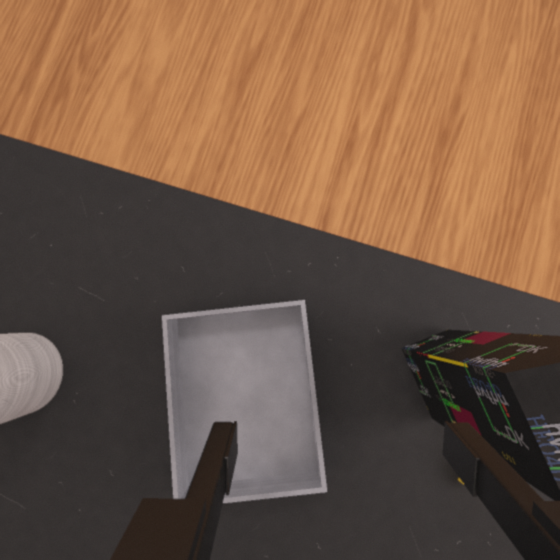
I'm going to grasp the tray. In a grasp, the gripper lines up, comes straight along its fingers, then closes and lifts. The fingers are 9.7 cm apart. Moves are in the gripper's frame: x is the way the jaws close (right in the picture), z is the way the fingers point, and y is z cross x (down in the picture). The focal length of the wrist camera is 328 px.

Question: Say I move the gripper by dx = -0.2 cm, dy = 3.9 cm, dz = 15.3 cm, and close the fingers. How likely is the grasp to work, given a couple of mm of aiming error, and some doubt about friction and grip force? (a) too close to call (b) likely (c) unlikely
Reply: b

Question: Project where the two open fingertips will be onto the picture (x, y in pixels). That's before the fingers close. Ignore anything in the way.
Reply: [259, 376] and [361, 376]

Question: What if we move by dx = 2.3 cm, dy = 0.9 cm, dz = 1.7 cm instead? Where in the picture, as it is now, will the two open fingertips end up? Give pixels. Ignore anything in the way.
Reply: [286, 432] and [471, 432]

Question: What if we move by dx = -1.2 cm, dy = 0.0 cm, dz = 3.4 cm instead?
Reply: [225, 400] and [393, 401]

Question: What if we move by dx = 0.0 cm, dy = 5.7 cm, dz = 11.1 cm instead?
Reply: [258, 419] and [374, 419]

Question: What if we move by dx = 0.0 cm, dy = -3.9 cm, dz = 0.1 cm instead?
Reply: [236, 358] and [447, 358]

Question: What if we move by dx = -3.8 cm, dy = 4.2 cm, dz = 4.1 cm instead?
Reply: [186, 458] and [343, 458]

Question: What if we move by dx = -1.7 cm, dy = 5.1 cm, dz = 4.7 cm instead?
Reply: [222, 465] and [374, 466]
